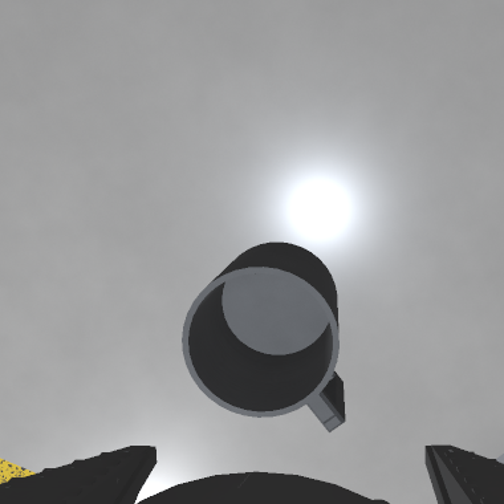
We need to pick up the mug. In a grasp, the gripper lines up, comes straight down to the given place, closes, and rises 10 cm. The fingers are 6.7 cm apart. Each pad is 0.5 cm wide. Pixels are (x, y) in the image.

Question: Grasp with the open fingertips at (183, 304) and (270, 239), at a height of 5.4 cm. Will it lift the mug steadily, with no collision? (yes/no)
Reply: no
